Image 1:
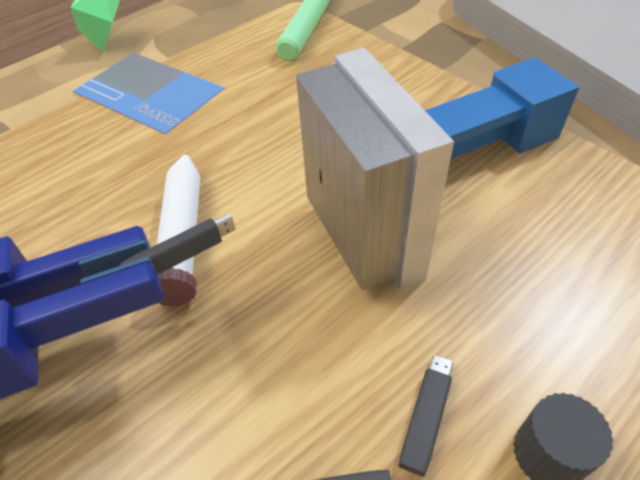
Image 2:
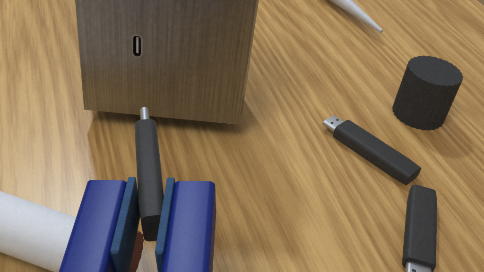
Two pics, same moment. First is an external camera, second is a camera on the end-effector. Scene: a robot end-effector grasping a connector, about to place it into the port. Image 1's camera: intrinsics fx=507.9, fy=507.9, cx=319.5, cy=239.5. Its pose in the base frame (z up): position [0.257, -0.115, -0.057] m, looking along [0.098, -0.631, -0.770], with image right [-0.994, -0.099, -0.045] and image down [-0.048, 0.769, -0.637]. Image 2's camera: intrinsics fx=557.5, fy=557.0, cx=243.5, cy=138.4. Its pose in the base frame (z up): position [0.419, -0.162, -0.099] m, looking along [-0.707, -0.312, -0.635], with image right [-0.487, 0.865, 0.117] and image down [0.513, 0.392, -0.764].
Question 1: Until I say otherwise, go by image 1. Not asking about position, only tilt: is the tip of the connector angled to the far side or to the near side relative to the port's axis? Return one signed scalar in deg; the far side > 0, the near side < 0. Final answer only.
+8
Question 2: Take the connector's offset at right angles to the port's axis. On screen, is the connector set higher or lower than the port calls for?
lower
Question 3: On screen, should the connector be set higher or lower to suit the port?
higher
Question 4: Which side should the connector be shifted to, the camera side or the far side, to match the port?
The far side, 6.6 mm.
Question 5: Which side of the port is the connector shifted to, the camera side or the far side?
The camera side, 6.6 mm.
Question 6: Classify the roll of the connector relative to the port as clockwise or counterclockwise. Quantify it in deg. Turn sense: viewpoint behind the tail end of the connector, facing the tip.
Counterclockwise, 6 deg
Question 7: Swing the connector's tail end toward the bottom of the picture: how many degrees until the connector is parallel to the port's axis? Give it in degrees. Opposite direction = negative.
-8
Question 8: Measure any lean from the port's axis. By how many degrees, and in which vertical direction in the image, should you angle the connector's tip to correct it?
8° down
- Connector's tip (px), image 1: [232, 221]
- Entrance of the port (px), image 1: [320, 176]
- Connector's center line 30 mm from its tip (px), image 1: [162, 257]
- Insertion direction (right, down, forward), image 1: [0.92, -0.33, 0.22]
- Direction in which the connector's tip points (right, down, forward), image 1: [0.83, -0.46, 0.33]
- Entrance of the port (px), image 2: [137, 46]
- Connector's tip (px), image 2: [145, 117]
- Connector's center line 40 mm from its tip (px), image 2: [153, 216]
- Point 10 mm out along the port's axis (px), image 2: [132, 60]
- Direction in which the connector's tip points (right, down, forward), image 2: [-0.18, -0.64, 0.74]
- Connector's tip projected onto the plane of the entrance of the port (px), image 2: [161, 47]
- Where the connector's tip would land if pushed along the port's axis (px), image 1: [329, 189]
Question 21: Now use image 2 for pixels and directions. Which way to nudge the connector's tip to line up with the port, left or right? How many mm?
Left, 8.6 mm
